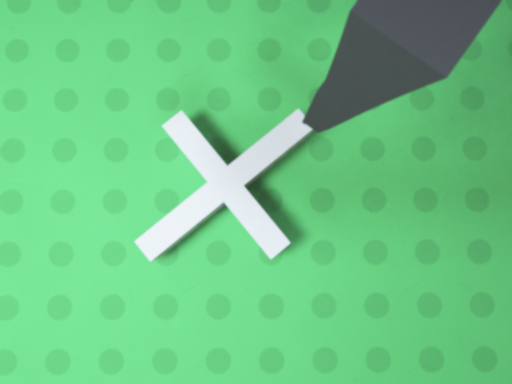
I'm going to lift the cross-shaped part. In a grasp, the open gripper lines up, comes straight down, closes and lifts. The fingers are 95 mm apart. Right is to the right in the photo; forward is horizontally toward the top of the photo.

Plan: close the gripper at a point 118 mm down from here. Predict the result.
It's held firmly, and lifts cleanly.
